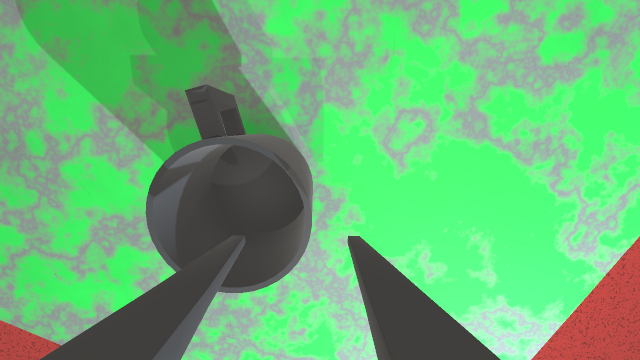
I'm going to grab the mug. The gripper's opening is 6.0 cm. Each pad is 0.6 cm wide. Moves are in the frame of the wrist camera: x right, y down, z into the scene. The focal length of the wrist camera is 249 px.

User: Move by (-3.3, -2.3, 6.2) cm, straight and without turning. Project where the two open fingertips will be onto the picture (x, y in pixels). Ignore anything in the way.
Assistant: (227, 193) and (300, 193)

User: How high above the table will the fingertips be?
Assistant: 0.3 cm

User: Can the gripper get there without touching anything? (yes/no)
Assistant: no

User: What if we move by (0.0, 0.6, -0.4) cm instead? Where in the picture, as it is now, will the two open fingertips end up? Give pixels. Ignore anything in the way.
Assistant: (243, 251) and (348, 251)

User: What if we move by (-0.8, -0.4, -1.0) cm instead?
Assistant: (225, 236) and (335, 237)

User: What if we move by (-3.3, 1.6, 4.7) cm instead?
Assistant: (220, 245) and (298, 245)

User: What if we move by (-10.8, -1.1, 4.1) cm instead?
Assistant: (118, 211) and (199, 212)

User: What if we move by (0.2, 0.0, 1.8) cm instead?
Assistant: (257, 231) and (348, 232)

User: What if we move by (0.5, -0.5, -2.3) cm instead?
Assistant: (241, 239) and (364, 240)

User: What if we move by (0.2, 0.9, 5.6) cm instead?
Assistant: (268, 234) and (343, 234)

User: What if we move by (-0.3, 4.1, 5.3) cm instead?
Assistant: (261, 274) and (336, 274)
